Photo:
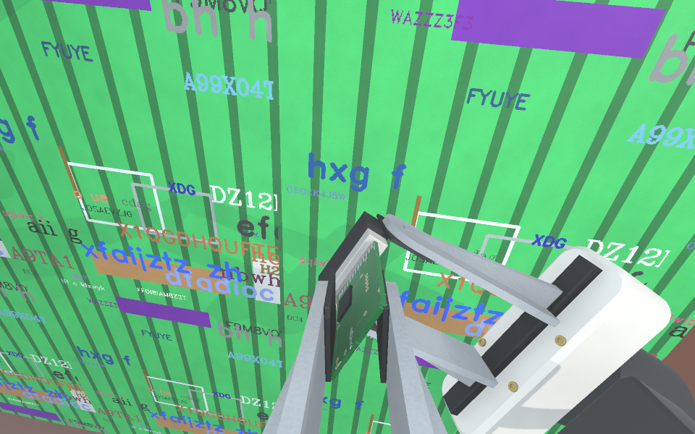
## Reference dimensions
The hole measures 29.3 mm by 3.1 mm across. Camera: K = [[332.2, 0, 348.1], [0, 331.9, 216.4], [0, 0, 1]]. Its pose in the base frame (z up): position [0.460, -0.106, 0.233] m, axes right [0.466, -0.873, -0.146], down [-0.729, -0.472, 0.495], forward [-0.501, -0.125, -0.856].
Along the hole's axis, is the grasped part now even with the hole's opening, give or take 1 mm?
Yes
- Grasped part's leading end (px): (357, 270)
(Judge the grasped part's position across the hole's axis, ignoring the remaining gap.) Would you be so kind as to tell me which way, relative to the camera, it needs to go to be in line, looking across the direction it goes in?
Away from the camera
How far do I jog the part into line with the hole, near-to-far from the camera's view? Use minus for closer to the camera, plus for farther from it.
+2 mm
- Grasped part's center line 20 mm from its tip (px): (356, 297)
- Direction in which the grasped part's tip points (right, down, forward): [0.03, -0.30, 0.95]
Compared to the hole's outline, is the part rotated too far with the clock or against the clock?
against
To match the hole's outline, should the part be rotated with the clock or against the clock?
with
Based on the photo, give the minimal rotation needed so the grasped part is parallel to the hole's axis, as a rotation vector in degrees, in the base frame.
[3, 0, -1]
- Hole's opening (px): (353, 275)
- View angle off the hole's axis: 29°
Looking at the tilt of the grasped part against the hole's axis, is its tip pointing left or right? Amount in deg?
3° right
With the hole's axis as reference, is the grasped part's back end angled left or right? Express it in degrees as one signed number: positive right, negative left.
-3
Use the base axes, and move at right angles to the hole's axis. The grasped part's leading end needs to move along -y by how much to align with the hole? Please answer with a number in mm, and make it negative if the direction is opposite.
0
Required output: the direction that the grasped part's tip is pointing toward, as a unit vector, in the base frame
[-0.24, 0.00, -0.97]
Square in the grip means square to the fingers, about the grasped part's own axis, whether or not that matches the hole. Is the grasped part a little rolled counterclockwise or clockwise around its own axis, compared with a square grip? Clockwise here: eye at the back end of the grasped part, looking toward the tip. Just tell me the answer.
Clockwise
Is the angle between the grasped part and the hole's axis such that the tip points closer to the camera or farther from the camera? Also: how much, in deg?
2° farther
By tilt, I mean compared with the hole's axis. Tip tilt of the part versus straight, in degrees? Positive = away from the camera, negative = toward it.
+2°
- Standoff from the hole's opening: 0 mm
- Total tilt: 3°
